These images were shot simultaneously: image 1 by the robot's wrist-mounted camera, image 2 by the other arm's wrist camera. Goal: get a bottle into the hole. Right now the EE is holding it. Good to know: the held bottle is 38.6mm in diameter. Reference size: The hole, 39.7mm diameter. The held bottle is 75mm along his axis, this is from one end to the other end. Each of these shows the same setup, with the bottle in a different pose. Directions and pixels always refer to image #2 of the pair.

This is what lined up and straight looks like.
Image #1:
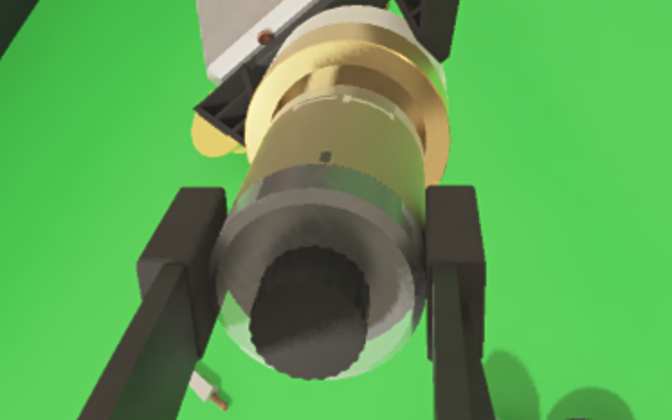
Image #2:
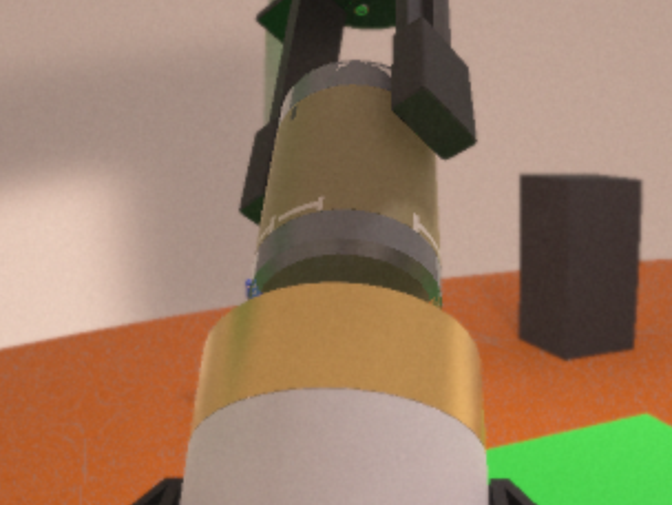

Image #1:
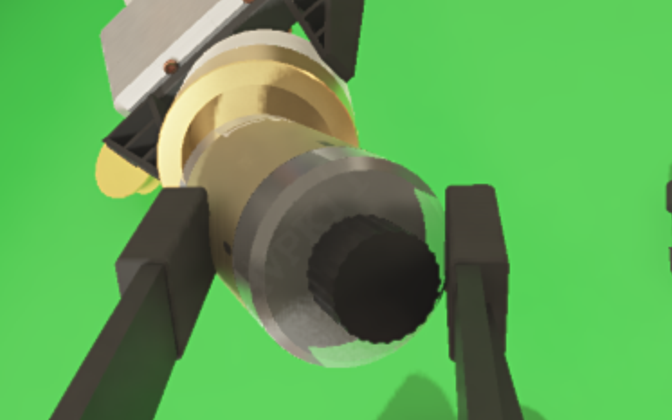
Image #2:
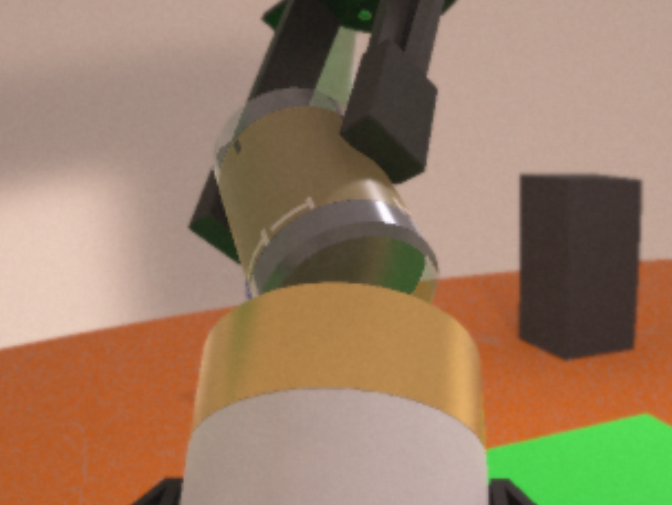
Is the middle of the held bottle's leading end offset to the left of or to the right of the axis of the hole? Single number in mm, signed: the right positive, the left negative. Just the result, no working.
1.8
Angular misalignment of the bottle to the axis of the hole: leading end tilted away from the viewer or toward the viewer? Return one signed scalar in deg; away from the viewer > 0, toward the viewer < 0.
-9
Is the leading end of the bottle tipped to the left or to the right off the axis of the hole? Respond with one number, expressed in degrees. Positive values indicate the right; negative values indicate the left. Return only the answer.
19
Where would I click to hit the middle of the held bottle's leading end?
(353,304)
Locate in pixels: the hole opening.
(341,370)
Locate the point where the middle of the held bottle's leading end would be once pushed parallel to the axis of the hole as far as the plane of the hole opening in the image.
(350,375)
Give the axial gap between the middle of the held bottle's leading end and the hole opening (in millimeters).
17.2

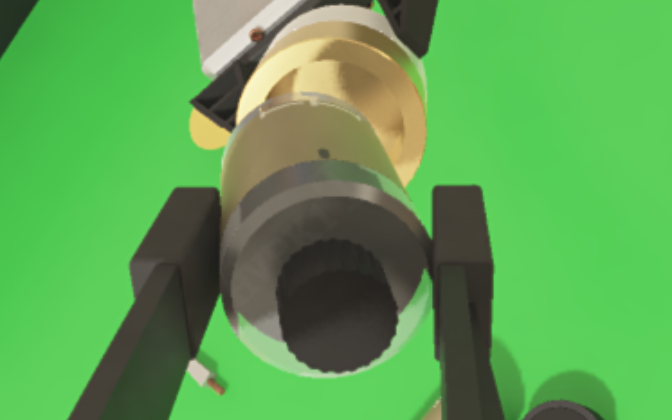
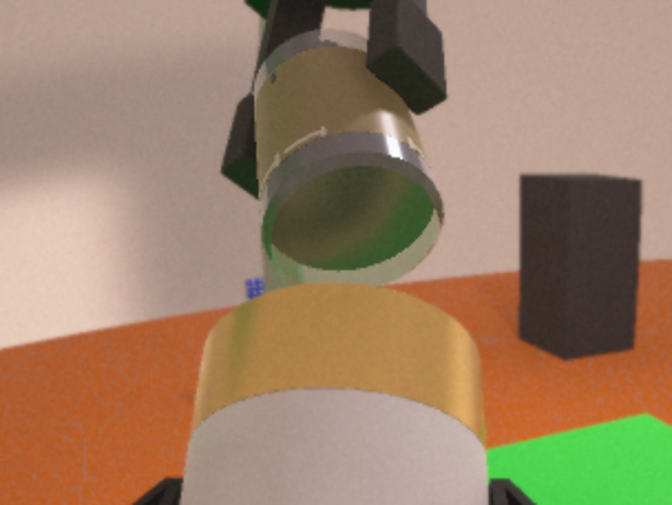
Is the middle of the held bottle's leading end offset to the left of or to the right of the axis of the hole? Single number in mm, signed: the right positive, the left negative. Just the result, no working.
1.2
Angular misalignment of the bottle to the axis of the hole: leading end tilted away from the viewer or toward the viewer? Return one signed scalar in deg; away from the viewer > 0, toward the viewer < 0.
-6
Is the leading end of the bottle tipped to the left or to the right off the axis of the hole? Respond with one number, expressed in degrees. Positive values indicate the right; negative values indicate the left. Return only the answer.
10
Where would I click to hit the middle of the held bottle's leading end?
(355,233)
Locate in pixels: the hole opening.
(341,370)
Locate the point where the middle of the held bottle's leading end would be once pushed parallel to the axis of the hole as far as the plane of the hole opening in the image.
(348,358)
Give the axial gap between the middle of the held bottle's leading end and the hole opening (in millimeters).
31.4

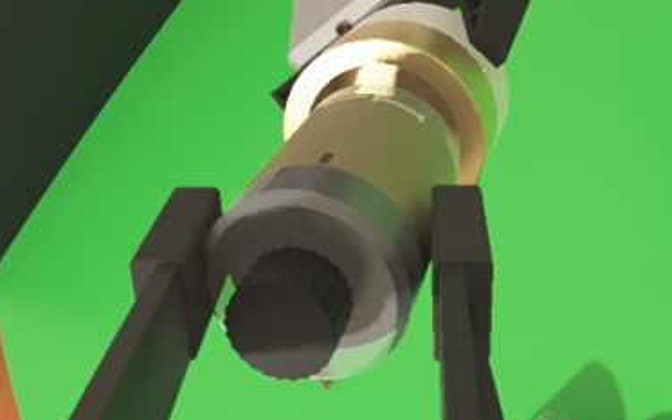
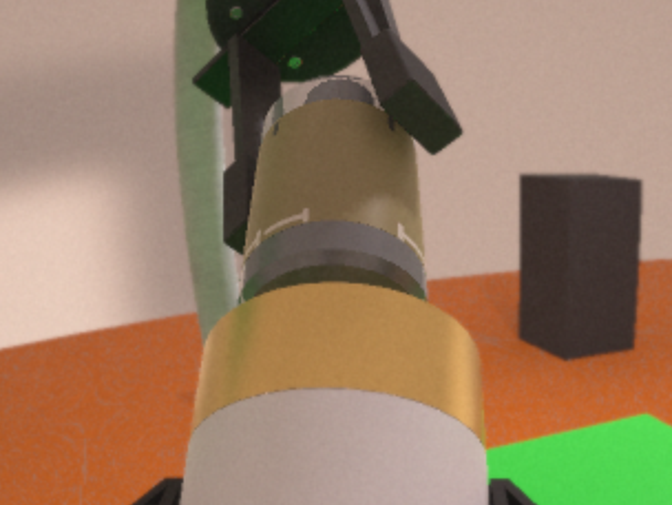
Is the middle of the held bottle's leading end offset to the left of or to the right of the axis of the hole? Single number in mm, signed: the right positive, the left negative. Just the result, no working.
-2.2
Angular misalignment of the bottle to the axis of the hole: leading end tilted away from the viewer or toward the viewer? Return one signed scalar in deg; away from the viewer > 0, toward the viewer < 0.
-2
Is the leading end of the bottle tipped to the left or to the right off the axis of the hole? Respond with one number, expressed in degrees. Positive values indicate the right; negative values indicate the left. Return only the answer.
2
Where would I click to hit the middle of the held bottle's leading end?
(332,323)
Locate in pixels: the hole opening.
(341,370)
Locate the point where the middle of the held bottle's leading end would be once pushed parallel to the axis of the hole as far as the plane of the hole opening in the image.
(329,375)
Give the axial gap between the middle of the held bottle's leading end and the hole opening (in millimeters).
12.2

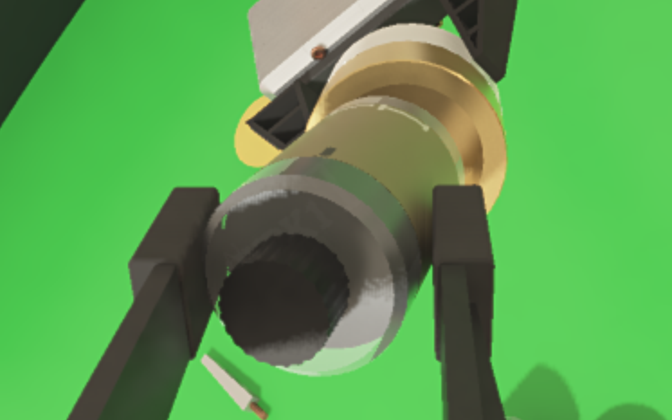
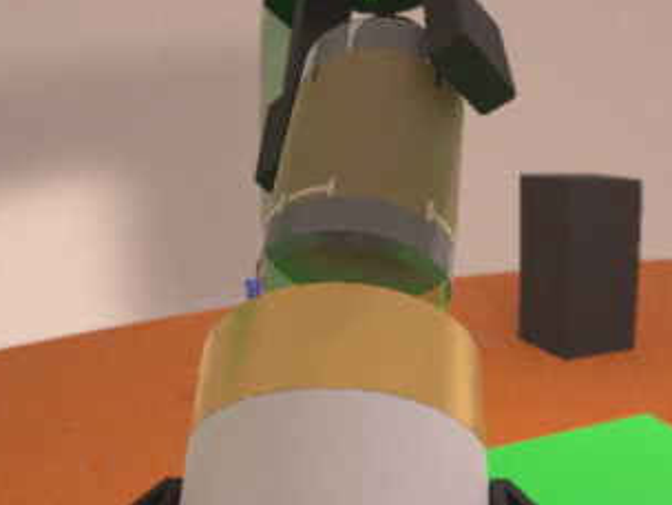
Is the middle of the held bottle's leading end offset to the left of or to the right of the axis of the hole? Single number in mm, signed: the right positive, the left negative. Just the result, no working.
1.2
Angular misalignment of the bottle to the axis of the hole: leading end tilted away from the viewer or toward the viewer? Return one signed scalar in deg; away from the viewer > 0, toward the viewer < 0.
10
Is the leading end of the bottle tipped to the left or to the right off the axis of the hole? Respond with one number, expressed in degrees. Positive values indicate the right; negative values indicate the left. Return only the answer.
-4
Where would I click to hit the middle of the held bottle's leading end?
(351,295)
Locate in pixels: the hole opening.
(341,370)
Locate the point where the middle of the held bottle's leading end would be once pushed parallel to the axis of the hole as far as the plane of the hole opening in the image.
(348,358)
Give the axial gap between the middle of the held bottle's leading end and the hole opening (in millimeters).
14.8

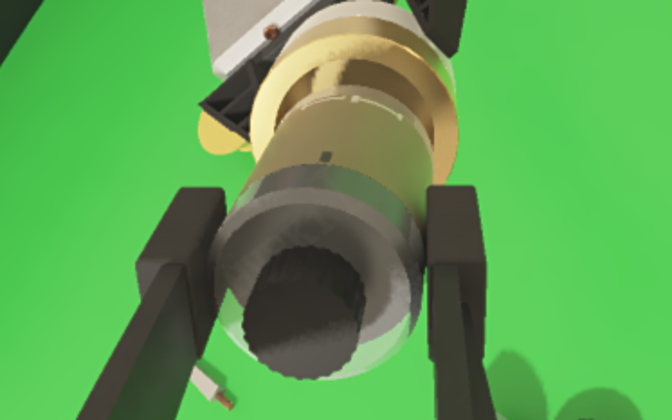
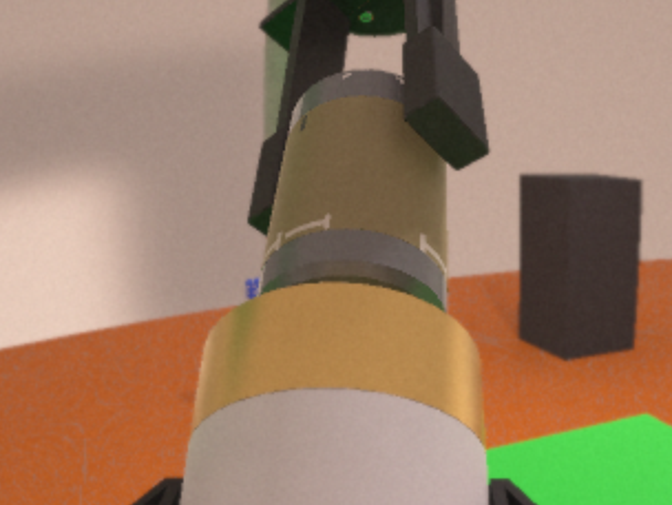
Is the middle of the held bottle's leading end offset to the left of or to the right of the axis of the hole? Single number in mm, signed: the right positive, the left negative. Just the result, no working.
1.2
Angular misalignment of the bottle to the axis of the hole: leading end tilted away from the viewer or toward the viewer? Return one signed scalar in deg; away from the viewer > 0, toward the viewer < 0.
2
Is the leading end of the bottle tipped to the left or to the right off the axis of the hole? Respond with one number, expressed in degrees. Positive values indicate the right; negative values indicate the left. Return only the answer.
-2
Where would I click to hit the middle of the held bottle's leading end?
(349,330)
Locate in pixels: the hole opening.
(341,370)
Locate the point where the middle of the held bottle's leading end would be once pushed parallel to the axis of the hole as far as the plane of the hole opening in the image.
(347,376)
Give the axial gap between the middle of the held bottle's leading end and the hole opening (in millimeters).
10.8
